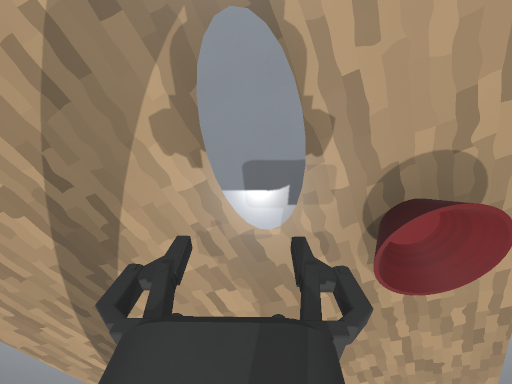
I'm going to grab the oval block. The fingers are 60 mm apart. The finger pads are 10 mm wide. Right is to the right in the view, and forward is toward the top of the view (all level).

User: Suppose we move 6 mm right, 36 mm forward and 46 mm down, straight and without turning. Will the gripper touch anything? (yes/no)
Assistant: yes
